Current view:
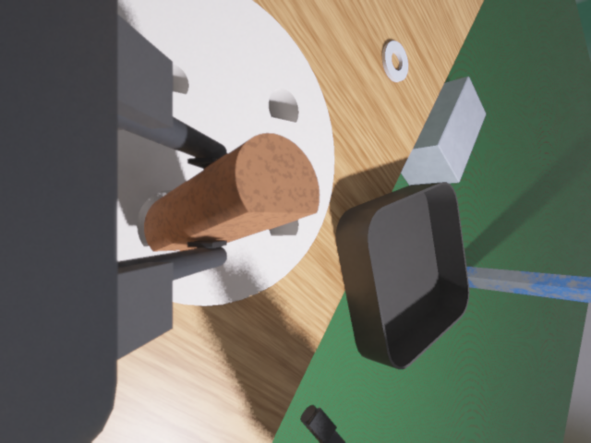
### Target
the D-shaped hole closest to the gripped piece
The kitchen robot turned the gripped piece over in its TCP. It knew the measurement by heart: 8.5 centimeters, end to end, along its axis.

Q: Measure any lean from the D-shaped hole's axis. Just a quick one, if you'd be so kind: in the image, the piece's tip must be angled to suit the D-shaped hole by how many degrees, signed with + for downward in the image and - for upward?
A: -12°
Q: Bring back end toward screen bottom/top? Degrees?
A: Toward screen bottom, 12°
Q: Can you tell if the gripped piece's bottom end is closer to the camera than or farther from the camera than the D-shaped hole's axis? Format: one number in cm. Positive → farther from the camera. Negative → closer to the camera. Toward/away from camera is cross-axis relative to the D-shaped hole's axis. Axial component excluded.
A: -0.12
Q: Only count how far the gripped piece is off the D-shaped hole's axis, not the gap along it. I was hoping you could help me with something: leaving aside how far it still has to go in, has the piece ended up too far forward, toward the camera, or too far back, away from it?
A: forward
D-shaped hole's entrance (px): [172, 225]
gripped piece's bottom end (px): [181, 229]
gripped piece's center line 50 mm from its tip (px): [231, 206]
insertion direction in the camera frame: [-0.65, 0.00, 0.76]
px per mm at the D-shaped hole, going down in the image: 1.8
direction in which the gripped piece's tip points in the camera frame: [-0.64, 0.21, 0.74]
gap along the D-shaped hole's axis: 1.34 cm
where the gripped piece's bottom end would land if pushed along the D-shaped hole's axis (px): [170, 229]
